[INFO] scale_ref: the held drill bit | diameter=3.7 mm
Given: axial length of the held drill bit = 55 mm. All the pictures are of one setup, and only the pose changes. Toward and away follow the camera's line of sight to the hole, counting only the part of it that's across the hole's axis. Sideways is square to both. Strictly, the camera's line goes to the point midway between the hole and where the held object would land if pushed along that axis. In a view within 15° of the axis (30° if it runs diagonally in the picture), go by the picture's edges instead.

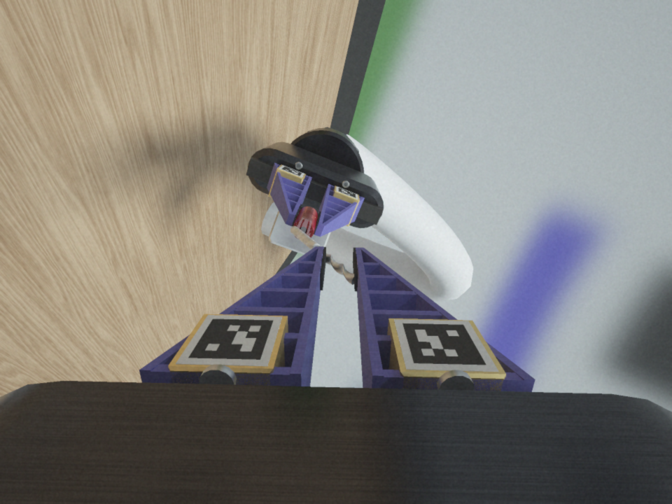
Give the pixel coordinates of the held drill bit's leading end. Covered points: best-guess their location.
[294, 229]
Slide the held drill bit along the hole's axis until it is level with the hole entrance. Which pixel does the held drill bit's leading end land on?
[295, 226]

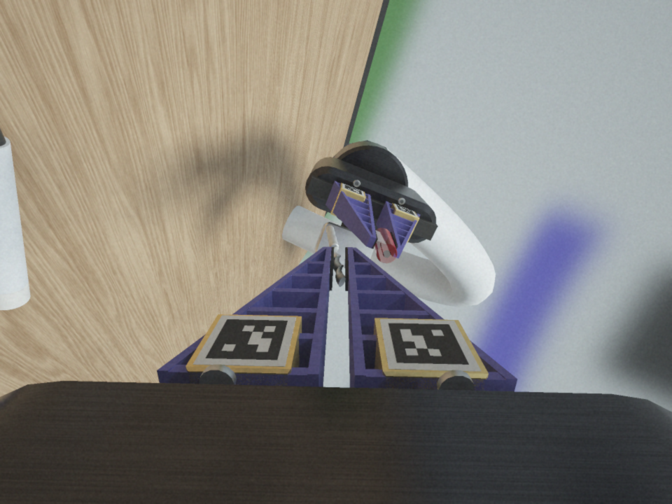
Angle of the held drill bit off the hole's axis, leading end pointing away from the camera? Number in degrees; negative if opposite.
-0.9
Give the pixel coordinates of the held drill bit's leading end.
[329, 228]
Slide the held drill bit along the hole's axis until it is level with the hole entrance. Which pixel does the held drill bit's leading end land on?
[330, 226]

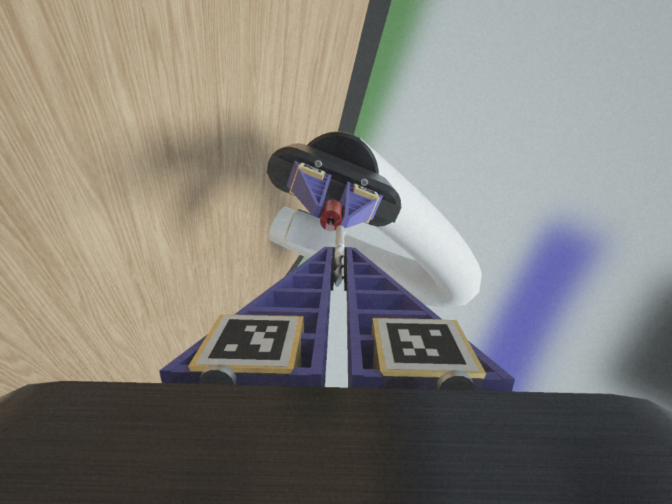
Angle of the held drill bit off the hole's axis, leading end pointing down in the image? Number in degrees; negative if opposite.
-1.9
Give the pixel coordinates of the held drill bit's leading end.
[340, 229]
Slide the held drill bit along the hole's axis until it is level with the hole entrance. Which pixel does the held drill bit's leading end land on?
[340, 226]

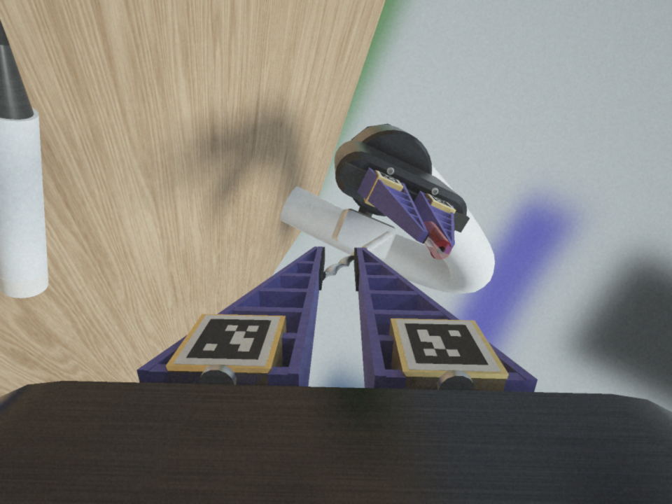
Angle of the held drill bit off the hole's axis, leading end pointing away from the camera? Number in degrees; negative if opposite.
21.8
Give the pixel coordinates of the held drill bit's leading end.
[388, 235]
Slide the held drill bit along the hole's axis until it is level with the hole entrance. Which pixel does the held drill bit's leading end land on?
[388, 234]

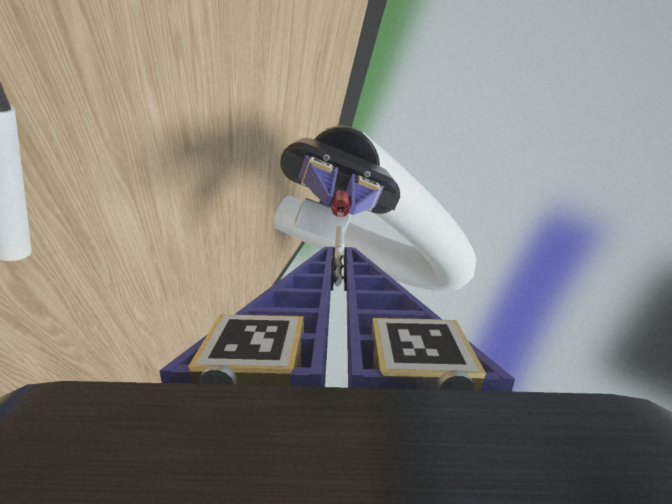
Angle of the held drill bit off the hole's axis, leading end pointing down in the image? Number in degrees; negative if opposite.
0.0
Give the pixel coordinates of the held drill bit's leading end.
[340, 229]
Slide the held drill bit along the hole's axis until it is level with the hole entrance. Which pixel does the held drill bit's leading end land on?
[340, 208]

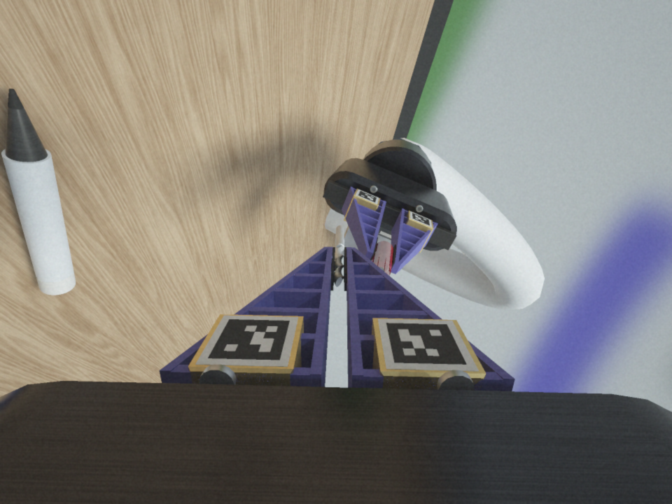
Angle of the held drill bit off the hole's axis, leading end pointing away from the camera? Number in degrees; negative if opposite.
4.9
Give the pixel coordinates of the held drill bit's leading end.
[340, 229]
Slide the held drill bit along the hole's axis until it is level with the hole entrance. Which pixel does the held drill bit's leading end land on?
[341, 227]
